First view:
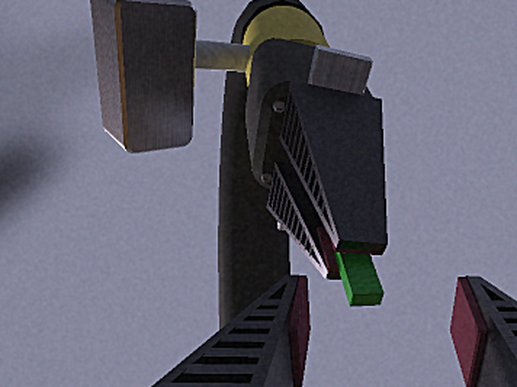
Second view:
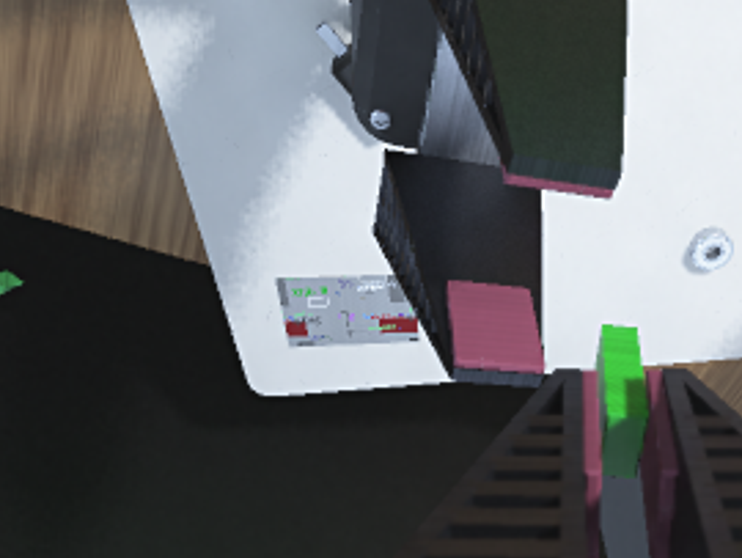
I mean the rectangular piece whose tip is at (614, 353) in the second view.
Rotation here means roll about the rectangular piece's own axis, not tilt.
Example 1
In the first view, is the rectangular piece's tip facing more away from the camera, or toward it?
Toward

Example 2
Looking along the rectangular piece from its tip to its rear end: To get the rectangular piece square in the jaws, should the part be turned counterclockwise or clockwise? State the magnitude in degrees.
7 degrees clockwise

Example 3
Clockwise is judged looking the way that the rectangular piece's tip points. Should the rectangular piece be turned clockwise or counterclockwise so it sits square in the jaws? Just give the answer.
Counterclockwise

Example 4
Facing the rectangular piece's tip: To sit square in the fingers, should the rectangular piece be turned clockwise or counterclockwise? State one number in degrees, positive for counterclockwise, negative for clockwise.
-7
